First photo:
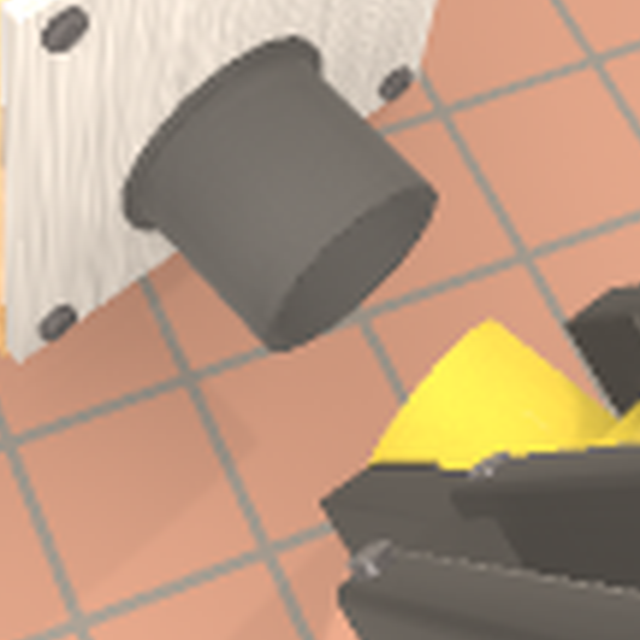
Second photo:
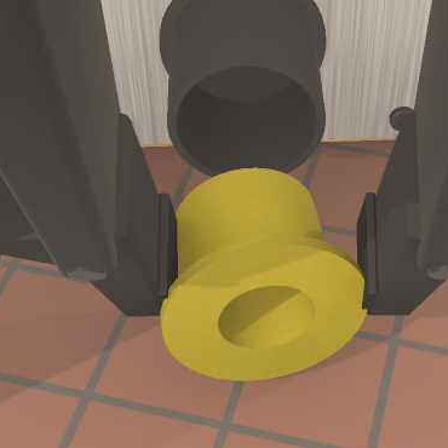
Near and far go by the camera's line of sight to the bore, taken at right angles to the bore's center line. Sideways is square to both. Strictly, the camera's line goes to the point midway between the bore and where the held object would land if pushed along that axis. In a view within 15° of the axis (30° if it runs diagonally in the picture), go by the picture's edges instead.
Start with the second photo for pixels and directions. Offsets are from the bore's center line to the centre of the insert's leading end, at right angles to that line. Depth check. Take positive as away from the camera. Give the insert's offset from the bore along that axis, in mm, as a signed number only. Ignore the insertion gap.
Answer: +8
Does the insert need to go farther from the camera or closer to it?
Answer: Closer to the camera, by 8 mm.
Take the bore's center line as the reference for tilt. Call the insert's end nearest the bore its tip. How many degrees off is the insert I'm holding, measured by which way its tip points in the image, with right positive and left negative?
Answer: -7°
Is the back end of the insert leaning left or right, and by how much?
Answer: Right, 7°
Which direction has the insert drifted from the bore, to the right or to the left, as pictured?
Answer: It has drifted to the left.
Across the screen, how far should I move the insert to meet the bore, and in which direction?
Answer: 1 mm to the right
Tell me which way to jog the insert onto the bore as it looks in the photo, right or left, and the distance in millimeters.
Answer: Right, 1 millimeter
